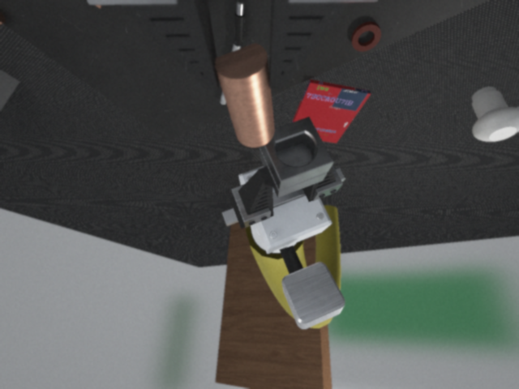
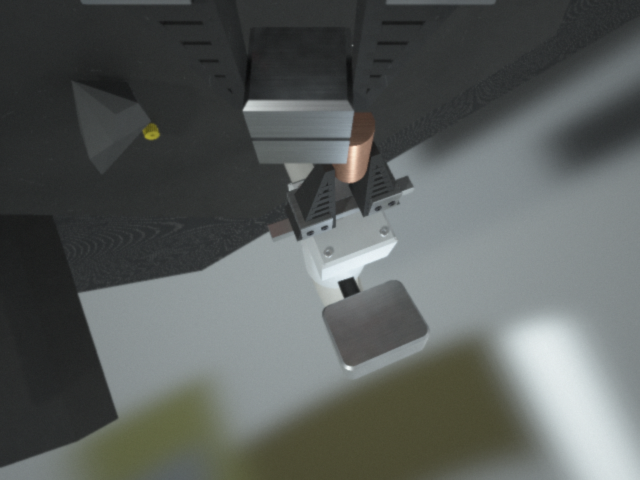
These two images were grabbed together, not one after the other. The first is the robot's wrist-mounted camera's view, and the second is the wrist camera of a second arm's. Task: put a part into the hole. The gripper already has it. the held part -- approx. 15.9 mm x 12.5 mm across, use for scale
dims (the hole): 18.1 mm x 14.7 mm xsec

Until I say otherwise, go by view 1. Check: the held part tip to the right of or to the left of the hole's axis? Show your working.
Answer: Tip at (255, 131), hole at (295, 147)
Gap along the axis ≈ 9.7 mm
Pushed straight in, it lands at (255, 143)
Its miss has a component of 40.2 px to the left
Scale that way ≈ 2.24 px/mm
Offset = 40.2 / 2.24 = 17.9 mm
Answer: Left
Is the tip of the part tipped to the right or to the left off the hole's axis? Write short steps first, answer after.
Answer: Tip at (255, 131)
30 mm back along its center line: (243, 71)
If it were straight, that would be at (253, 78)
The difference has a component of 11.3 px to the left
At about 3.23 px/mm, that's 11.3 / 3.23 = 3.5 mm
Its rear end leans asin(3.5 / 30) = 7° that way, so its tip points to the right
Answer: Right
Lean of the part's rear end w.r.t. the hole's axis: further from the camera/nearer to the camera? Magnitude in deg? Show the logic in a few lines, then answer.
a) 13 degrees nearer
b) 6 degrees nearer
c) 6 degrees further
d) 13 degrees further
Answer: If it were straight, the part would be seen about 32° from end-on
It's seen about 38° from end-on
Its rear end leans 38 - 32 = 6° further from the camera, so its tip points nearer to the camera
Answer: c
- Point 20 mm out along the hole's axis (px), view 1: (302, 121)
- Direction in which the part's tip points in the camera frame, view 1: [0.11, 0.41, 0.91]
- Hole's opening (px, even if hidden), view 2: (303, 127)
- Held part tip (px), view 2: (351, 124)
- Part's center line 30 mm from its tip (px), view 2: (349, 161)
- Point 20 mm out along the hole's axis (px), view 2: (306, 163)
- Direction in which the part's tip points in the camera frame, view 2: [-0.06, -0.19, -0.98]
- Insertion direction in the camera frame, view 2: [0.00, -0.32, -0.95]
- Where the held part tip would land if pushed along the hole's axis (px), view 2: (354, 104)
